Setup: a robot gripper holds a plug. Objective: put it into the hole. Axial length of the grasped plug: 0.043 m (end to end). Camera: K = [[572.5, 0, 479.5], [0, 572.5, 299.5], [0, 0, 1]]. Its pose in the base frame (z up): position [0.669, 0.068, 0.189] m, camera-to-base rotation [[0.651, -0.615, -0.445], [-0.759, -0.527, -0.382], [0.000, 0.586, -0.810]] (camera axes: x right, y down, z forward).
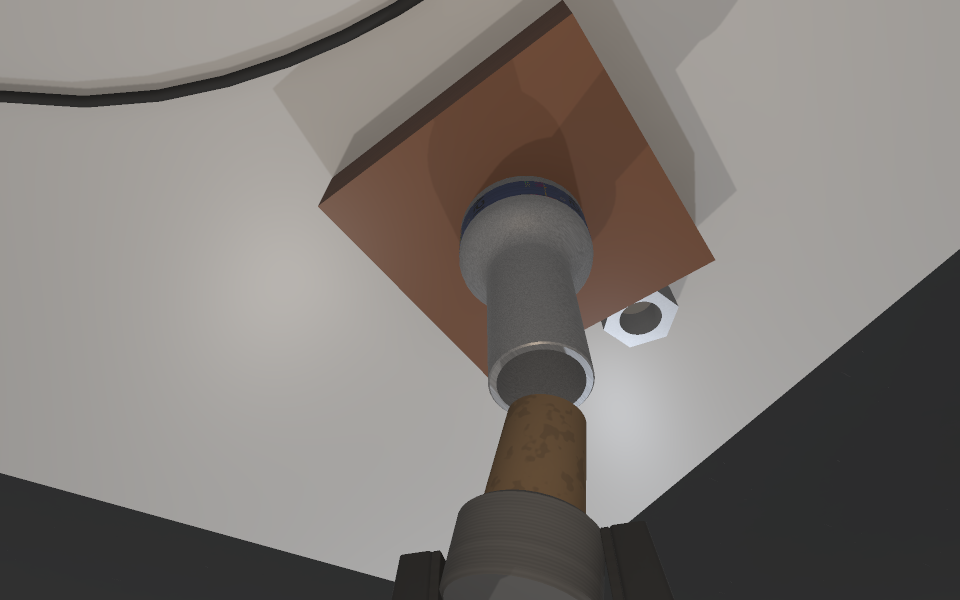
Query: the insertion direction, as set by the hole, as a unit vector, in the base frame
[0.00, 0.00, -1.00]

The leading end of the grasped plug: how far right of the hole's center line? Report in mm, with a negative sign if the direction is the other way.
0

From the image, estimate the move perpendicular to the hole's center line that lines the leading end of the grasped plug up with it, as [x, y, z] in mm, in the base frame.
[4.5, 5.3, 0.0]

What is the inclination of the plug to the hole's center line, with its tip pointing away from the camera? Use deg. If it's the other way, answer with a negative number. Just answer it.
-1

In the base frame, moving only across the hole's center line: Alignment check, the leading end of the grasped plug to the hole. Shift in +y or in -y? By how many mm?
5 mm +y

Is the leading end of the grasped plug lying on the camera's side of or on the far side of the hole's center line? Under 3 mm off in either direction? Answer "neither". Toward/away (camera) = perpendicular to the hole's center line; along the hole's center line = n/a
far side

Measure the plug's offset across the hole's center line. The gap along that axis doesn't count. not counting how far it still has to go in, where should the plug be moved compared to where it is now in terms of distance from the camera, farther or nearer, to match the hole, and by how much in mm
nearer, 7 mm

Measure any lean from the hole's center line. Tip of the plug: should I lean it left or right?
Left.

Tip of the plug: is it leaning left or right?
Right.
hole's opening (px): [541, 383]
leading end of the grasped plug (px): [546, 421]
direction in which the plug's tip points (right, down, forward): [0.20, -0.62, 0.76]
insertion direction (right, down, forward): [0.00, -0.59, 0.81]
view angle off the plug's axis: 51°
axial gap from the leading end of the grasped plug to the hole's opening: 5 mm
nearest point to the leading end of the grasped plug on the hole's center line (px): [543, 400]
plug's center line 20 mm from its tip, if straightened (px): [555, 495]
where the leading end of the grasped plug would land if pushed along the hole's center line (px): [544, 404]
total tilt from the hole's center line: 12°
